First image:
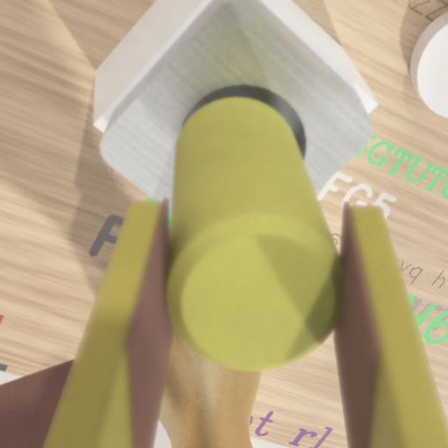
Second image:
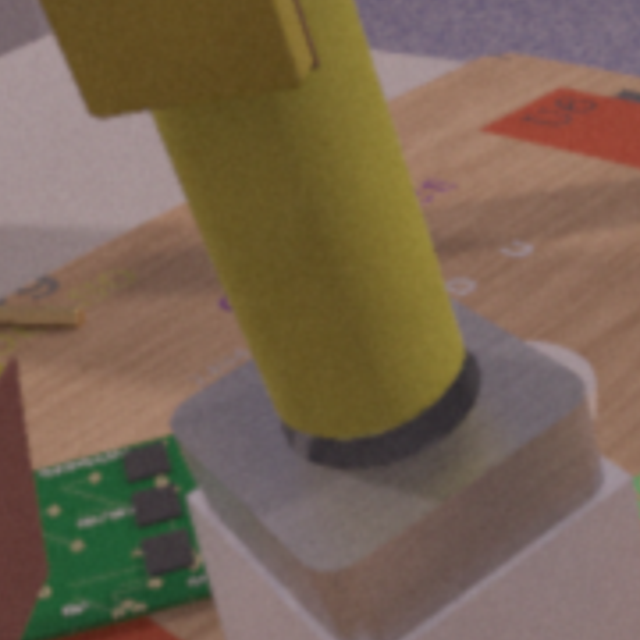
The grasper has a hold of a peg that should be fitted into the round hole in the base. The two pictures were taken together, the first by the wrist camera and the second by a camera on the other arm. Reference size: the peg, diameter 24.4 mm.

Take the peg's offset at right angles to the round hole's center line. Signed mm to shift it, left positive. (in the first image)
-1.5 mm

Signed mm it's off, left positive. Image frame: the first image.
1.5 mm

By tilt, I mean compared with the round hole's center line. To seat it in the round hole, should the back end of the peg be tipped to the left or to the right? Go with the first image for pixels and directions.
left

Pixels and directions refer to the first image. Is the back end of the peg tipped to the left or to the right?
right

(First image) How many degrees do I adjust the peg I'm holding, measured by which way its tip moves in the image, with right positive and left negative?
3°

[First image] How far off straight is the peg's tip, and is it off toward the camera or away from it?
2°, away from the camera

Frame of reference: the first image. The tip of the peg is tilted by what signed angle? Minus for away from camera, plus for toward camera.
-2°

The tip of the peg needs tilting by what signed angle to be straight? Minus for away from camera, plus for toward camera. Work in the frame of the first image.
+2°
